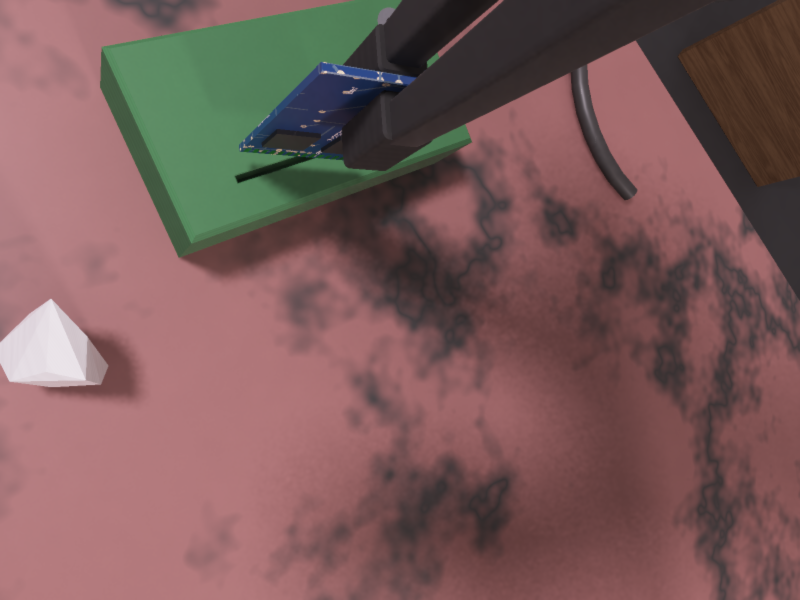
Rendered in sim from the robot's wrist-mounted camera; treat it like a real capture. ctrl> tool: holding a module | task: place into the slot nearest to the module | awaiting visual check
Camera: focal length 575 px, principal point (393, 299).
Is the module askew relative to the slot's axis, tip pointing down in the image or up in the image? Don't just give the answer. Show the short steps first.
Tip at (298, 153)
50 mm back along its center line: (394, 88)
If it were straight, that would be at (392, 62)
The difference has a component of 24.4 px down in the image
At about 5.62 px/mm, that's 24.4 / 5.62 = 4.3 mm
Its rear end leans asin(4.3 / 50) = 5° that way, so its tip points up in the image
So: Up
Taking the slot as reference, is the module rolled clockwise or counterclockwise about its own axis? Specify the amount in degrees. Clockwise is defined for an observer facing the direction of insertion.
21° clockwise
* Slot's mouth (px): (289, 162)
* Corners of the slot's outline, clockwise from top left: (235, 175), (336, 143), (339, 150), (238, 182)
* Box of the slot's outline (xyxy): [235, 143, 339, 182]
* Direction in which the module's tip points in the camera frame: [-0.47, 0.00, 0.88]
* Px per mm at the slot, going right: 3.8
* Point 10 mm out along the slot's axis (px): (302, 150)
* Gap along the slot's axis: 7.4 mm
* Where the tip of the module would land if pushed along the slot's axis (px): (289, 162)
